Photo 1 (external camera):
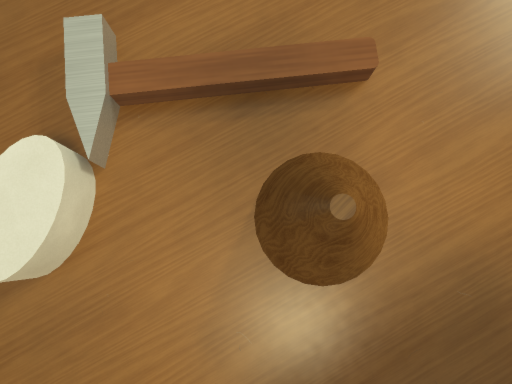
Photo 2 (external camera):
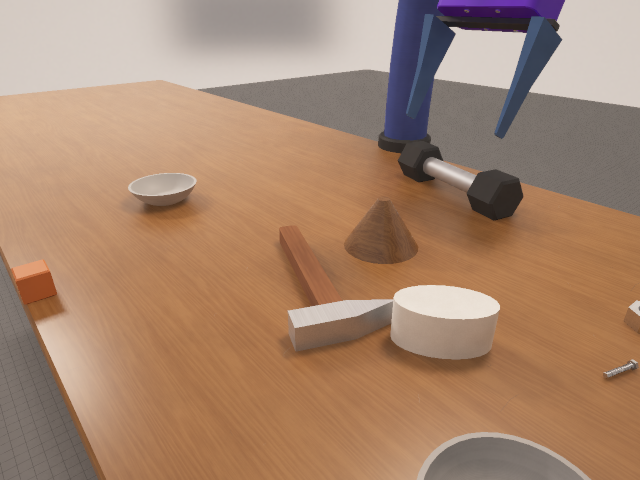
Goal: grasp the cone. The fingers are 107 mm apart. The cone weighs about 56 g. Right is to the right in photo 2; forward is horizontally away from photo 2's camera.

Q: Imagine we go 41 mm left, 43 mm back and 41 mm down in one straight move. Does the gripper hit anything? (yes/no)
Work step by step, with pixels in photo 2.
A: Path of the gripper's tip: (450, 126) to (414, 178)
Height above the table: 110 mm to 69 mm
Nothing is in the way.
Answer: no
